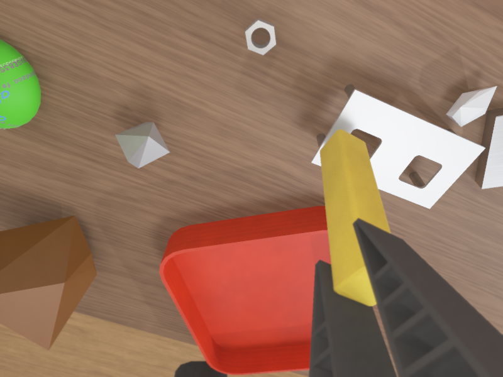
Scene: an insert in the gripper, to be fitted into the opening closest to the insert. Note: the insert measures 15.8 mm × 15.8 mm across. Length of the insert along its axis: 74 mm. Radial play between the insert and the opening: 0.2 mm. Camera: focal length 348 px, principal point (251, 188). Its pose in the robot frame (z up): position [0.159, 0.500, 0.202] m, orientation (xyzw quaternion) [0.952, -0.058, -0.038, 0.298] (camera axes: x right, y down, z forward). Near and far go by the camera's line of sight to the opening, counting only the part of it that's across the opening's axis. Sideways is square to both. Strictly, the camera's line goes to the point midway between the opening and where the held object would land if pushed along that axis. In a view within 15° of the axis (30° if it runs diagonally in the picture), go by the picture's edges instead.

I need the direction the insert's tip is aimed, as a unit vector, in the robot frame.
[0.06, 0.11, -0.99]

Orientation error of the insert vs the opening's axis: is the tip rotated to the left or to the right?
Right

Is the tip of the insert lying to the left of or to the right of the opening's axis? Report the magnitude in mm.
Left, 7.4 mm

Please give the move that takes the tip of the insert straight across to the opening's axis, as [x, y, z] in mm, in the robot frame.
[9.9, -5.6, 0.0]

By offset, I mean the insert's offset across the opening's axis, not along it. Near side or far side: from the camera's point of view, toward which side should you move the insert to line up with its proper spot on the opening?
Far side

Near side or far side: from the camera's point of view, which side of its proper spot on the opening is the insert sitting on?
Near side

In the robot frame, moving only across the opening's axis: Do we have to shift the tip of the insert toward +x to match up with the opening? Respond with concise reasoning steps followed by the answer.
Move to the right ≈ 7.4 mm, along [0.94, 0.35, 0.00]
Move away from the viewer ≈ 8.7 mm, along [0.35, -0.94, 0.00]
x: 7.4 × 0.94 + 8.7 × 0.35 = 10.0 mm
Final answer: Yes

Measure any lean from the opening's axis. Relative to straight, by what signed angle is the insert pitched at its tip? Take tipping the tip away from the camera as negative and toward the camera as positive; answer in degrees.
+4°

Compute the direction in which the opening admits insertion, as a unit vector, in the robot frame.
[0.00, 0.00, -1.00]

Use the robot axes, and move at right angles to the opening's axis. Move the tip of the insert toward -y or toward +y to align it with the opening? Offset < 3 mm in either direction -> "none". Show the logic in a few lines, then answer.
Move to the right ≈ 7.4 mm, along [0.94, 0.35, 0.00]
Move away from the viewer ≈ 8.7 mm, along [0.35, -0.94, 0.00]
y: 7.4 × 0.35 + 8.7 × -0.94 = -5.6 mm
Final answer: -y

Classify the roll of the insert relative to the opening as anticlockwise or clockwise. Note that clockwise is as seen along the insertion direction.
Clockwise
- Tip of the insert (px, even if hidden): (342, 147)
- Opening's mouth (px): (360, 147)
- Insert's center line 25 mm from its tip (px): (348, 182)
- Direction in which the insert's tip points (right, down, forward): [0.09, -0.66, 0.75]
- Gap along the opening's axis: 7.8 mm
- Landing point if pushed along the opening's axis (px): (339, 139)
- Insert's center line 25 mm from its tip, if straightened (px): (353, 176)
